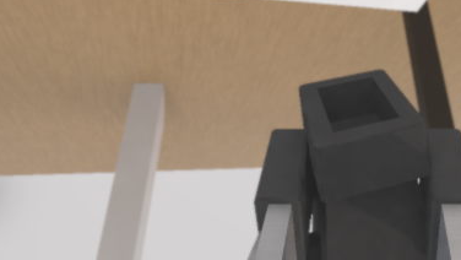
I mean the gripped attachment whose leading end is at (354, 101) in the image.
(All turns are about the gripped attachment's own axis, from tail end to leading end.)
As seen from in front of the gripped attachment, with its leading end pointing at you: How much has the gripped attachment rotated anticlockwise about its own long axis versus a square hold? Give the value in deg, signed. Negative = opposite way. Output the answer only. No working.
14.7
